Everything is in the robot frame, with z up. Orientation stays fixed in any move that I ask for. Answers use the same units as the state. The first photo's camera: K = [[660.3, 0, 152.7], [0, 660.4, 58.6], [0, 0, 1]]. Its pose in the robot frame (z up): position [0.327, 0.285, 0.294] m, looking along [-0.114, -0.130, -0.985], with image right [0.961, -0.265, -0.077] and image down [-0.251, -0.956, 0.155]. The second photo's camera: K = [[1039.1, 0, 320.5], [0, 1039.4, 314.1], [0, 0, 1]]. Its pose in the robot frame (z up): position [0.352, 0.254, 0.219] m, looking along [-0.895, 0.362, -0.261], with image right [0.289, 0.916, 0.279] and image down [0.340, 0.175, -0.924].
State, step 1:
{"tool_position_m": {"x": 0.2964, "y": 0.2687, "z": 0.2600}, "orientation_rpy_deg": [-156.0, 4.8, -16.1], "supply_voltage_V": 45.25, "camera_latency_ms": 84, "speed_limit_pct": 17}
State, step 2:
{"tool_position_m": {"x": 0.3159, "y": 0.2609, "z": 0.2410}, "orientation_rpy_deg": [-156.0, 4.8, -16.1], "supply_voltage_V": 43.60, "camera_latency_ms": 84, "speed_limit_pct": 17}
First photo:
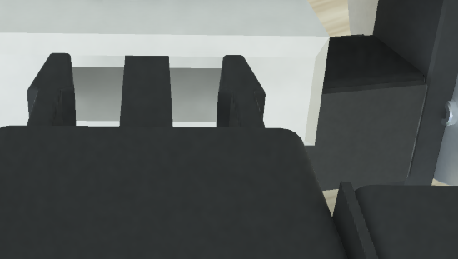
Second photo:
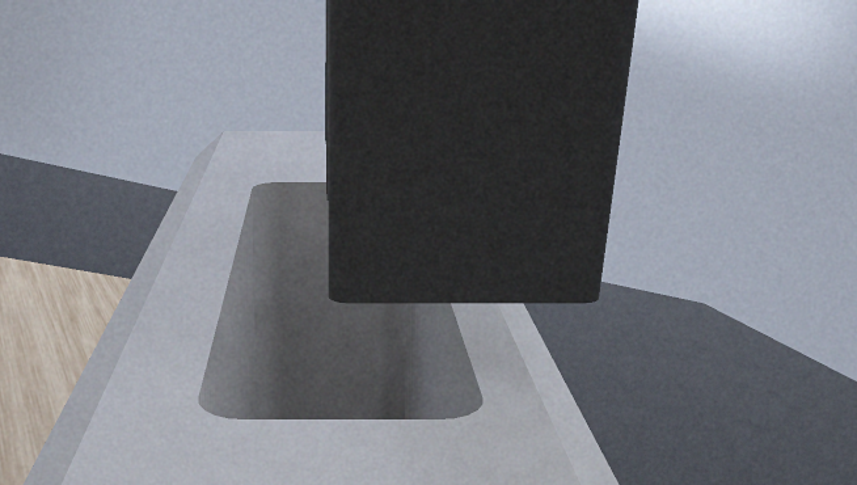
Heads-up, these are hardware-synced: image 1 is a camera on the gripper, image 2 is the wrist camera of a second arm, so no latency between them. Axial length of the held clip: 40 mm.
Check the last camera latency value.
84 ms

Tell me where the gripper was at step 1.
{"x": 0.2964, "y": 0.2687, "z": 0.2600}

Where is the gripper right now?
{"x": 0.3159, "y": 0.2609, "z": 0.2410}
